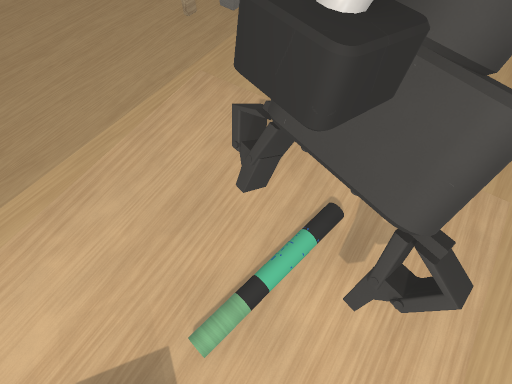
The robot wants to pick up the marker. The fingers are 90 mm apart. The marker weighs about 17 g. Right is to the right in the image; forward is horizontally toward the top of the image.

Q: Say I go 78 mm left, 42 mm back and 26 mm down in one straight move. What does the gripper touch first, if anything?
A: Nothing
